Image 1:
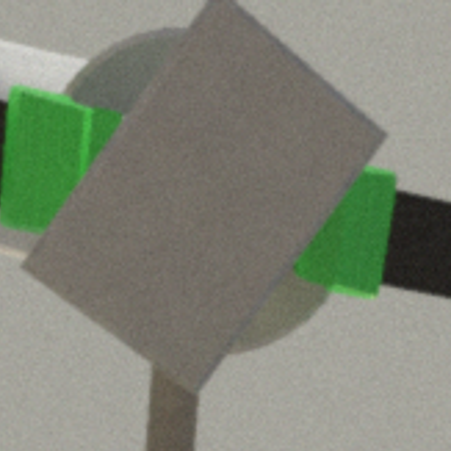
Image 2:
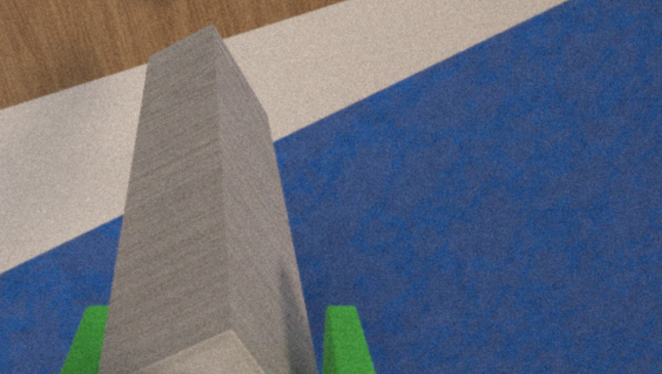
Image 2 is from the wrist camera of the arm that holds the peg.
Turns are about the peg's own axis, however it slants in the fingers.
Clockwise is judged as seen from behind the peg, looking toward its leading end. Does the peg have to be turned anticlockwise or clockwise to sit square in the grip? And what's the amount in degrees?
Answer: 28° clockwise

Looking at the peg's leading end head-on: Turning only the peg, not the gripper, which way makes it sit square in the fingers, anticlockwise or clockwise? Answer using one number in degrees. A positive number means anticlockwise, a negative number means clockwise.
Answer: +28

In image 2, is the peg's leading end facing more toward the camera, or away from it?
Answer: away
